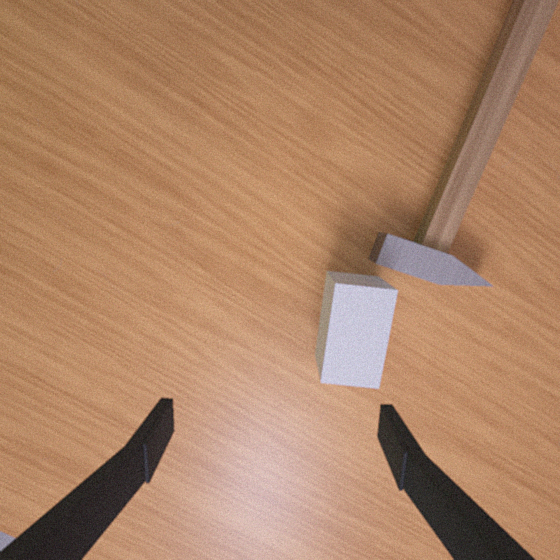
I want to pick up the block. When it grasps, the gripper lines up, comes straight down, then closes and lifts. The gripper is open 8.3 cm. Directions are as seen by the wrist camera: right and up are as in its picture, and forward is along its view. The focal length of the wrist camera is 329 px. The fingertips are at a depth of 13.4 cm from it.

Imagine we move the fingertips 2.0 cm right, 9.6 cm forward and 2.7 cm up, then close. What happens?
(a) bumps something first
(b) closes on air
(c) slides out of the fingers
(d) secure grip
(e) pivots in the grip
a

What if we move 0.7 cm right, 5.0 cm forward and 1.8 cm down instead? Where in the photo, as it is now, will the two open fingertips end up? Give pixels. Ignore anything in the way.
(216, 409) and (364, 413)

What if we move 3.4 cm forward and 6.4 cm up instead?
(195, 260) and (358, 265)

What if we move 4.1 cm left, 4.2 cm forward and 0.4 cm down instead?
(121, 389) and (277, 394)

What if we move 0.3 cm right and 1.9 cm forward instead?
(193, 397) and (371, 402)
